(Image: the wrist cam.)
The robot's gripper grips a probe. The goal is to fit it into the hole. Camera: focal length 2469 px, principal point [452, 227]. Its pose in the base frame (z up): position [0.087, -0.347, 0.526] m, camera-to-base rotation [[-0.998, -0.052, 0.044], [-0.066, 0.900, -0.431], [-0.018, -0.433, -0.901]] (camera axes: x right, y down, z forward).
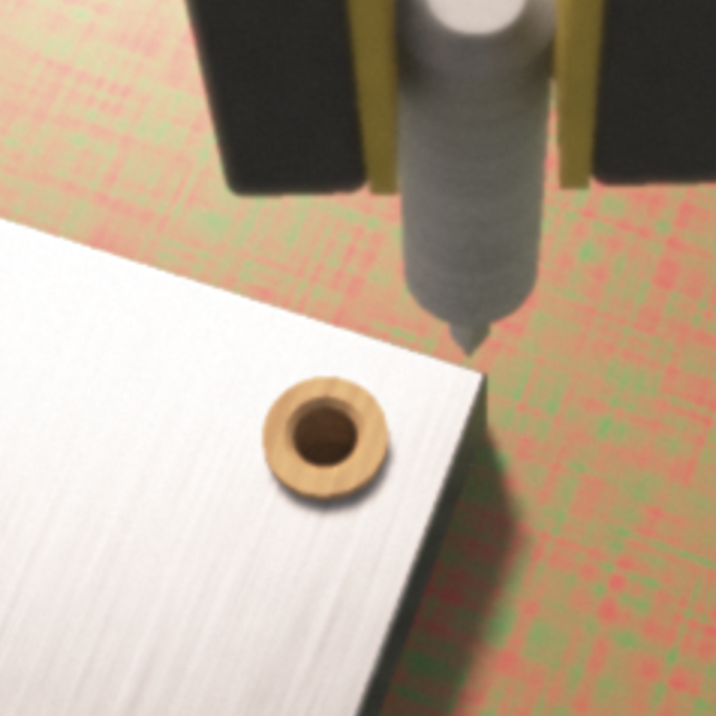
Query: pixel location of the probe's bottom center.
[469, 354]
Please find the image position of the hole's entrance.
[324, 434]
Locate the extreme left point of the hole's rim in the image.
[291, 437]
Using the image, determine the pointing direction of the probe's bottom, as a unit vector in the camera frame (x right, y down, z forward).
[0.00, 0.46, 0.89]
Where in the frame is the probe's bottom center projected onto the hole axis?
[308, 342]
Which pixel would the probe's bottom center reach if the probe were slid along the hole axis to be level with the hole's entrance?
[471, 445]
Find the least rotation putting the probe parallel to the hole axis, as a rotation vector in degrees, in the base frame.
[-2, 1, 0]
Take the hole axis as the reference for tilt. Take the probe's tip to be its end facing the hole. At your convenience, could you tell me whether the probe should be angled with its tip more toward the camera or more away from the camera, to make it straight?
Away
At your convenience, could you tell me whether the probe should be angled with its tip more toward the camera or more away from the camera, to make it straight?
Away
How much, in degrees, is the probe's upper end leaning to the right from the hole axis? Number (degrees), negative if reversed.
1
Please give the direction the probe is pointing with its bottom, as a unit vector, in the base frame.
[0.02, 0.03, -1.00]
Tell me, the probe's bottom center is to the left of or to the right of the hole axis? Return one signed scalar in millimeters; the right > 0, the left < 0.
12.5
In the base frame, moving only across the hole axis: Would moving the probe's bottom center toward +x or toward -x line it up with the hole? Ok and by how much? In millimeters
12.8 mm +x
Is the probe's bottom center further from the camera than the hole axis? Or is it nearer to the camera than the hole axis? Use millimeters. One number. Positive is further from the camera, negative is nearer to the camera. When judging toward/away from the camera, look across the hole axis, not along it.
-2.5
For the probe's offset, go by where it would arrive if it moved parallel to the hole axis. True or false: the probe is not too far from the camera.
True
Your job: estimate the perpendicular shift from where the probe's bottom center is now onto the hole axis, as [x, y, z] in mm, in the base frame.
[12.8, -0.3, 0.0]
